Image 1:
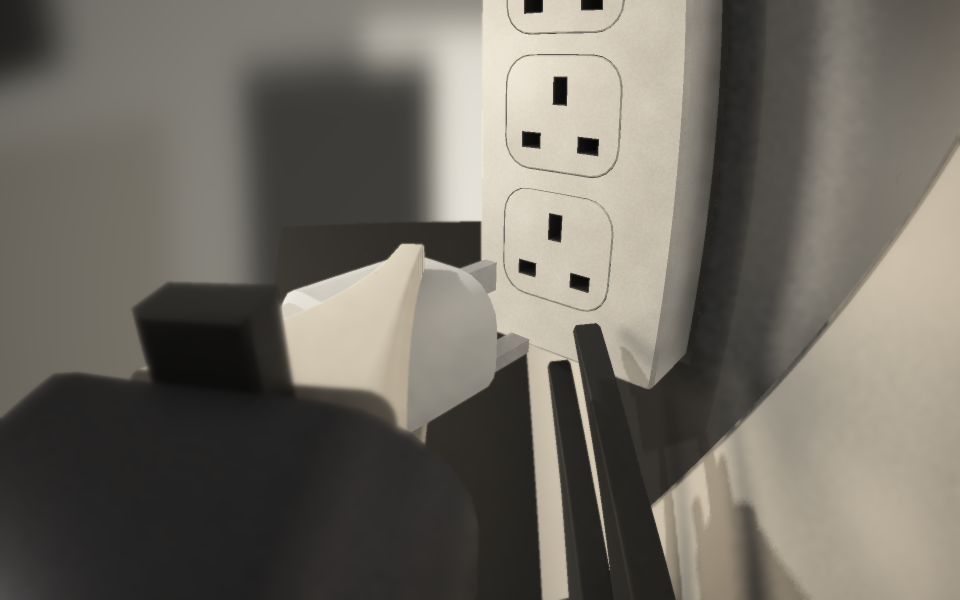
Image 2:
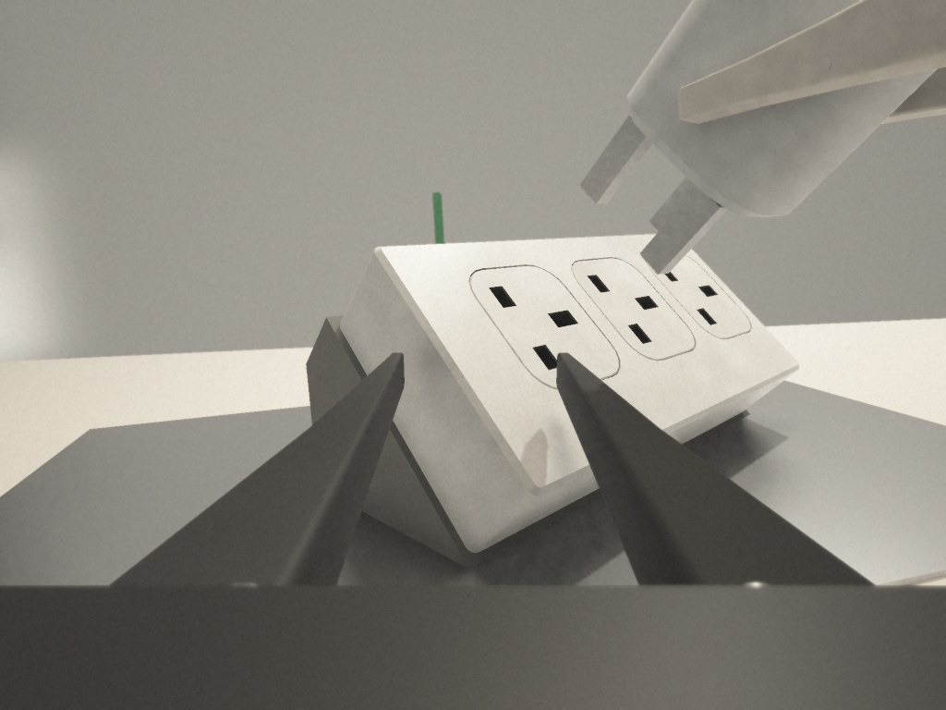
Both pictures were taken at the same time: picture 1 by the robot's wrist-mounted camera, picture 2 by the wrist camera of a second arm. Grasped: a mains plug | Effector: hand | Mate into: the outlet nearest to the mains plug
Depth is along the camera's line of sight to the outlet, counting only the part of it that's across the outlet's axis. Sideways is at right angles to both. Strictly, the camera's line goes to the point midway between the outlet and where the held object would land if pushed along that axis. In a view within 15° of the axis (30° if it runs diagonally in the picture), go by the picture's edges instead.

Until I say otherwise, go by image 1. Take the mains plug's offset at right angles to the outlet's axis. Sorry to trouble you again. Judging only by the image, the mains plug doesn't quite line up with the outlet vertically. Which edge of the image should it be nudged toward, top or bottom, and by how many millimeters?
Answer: Top, 6.8 mm
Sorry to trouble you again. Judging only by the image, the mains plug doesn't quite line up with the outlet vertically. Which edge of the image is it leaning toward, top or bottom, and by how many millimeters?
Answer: Bottom, 6.8 mm
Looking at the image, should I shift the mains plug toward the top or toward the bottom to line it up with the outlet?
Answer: Shift it toward the top of the image.
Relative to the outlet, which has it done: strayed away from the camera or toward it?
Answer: toward
